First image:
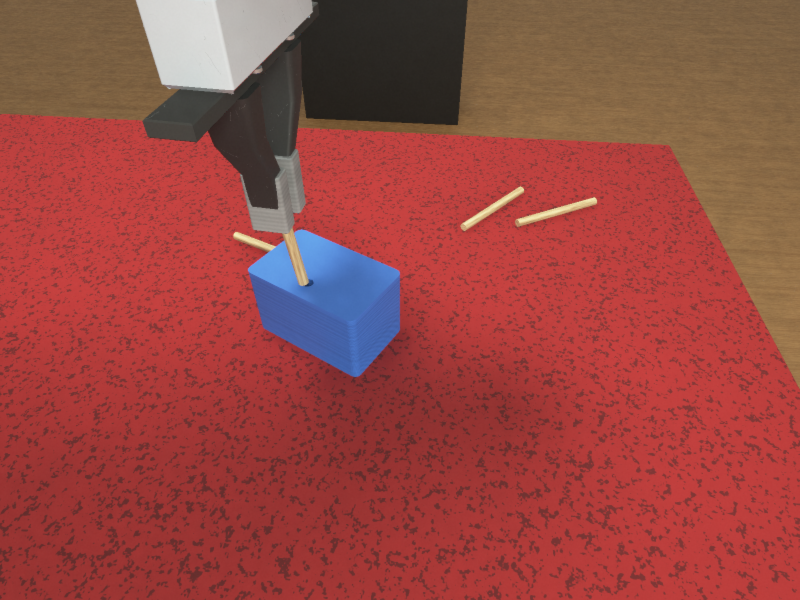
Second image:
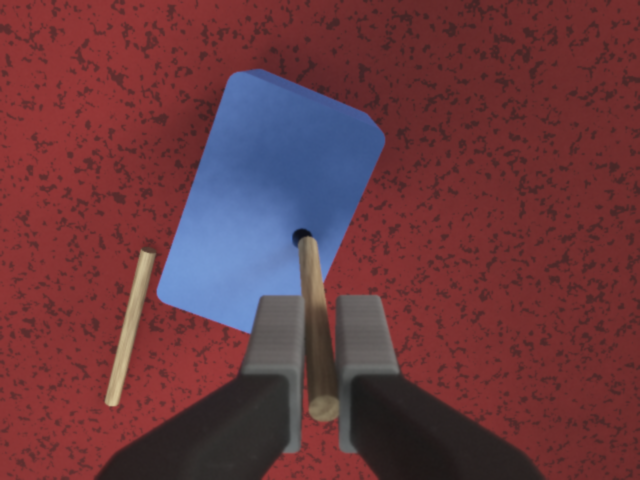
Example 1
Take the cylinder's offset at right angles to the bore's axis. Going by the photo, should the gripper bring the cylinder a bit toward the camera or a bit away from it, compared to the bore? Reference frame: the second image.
A bit toward the camera, 1.5 mm.

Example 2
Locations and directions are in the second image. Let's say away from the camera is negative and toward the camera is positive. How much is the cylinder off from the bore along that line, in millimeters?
-1.5 mm

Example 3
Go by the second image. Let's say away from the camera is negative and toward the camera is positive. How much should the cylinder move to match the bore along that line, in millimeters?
+1.5 mm

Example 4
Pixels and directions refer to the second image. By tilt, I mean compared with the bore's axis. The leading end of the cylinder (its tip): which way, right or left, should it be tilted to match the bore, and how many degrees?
Right, 4°

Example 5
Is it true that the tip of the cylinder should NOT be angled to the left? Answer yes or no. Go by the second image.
yes

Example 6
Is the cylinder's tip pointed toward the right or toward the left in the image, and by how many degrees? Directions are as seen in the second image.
Toward the left, 4°

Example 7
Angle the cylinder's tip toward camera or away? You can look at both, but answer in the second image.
away

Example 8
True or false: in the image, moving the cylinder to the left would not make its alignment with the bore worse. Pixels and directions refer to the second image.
True

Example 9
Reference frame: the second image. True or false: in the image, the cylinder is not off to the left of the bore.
True

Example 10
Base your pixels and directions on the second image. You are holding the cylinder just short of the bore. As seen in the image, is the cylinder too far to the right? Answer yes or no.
Yes
